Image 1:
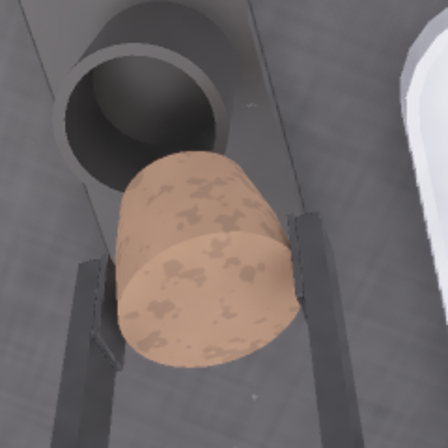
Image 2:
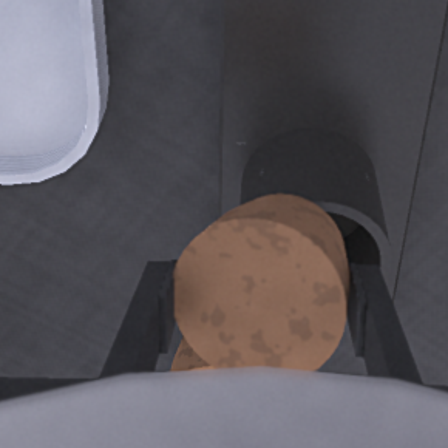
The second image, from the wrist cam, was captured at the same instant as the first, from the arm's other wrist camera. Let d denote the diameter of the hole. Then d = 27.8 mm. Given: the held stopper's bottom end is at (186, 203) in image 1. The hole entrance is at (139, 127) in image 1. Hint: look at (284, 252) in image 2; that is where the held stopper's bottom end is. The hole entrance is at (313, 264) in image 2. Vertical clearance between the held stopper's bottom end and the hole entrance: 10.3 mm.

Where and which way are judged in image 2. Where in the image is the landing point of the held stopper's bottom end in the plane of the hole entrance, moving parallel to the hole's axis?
(283, 218)

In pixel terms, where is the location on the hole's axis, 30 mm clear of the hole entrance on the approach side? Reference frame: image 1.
(104, 210)

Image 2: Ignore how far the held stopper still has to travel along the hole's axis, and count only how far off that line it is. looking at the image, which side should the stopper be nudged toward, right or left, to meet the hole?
right

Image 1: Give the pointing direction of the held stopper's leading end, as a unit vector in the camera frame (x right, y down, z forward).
[-0.20, -0.52, 0.83]

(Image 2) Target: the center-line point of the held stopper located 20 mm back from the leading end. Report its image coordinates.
(259, 297)

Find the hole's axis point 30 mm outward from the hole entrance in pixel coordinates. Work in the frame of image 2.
(321, 378)

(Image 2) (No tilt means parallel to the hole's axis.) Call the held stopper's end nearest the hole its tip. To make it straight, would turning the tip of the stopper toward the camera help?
Yes

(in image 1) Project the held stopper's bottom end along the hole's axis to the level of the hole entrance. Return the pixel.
(193, 176)

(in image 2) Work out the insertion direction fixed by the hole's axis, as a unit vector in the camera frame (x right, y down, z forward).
[0.01, -0.55, 0.84]

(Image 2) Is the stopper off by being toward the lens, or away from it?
Toward the lens, 12.2 mm.

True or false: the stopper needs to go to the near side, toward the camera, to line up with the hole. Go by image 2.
False

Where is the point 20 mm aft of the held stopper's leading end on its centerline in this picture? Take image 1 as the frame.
(210, 292)
